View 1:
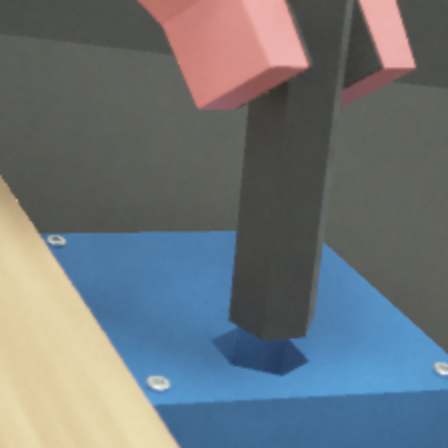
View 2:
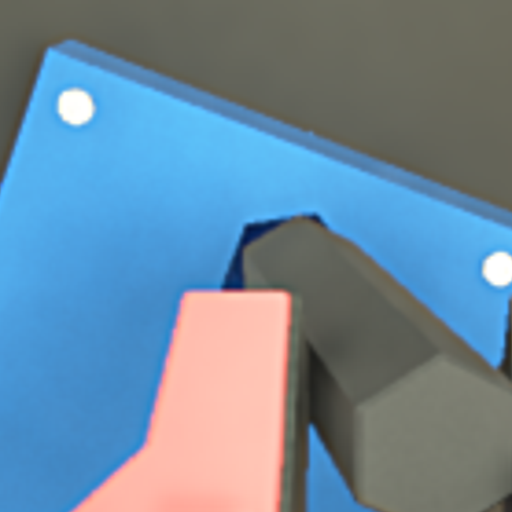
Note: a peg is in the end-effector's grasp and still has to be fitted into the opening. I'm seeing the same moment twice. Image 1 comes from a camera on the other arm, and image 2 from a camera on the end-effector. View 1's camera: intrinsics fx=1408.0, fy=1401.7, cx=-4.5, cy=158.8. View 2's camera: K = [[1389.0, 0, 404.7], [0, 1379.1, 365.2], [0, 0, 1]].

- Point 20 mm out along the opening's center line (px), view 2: (297, 313)
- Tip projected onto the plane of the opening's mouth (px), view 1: (263, 356)
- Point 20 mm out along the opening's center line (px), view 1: (279, 256)
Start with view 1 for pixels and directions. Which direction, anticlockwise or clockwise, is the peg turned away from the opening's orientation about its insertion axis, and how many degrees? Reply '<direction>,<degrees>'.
anticlockwise,22
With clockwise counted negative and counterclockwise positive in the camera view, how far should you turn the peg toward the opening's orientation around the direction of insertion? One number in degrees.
-22°
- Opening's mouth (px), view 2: (290, 278)
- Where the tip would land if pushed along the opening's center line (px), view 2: (297, 264)
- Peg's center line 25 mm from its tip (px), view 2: (339, 324)
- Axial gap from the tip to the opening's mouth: 7.9 mm
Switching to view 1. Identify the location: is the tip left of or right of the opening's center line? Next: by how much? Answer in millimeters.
0.9 mm right
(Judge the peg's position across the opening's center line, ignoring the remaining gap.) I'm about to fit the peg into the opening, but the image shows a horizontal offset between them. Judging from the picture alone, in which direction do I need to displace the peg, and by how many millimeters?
Left, 0.9 mm.
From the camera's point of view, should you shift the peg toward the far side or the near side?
The far side
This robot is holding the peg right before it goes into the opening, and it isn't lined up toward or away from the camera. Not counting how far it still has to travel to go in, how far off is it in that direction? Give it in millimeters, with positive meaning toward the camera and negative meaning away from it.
+1.9 mm
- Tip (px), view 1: (271, 319)
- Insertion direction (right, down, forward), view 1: [-0.11, 0.93, 0.36]
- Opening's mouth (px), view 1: (259, 350)
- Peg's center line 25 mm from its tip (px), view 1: (284, 201)
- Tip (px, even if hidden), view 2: (300, 277)
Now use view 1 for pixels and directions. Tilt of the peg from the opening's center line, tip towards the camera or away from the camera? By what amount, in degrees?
6 degrees away
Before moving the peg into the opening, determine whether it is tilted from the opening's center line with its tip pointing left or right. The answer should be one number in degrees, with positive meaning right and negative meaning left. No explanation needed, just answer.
5
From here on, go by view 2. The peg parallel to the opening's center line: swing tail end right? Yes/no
No
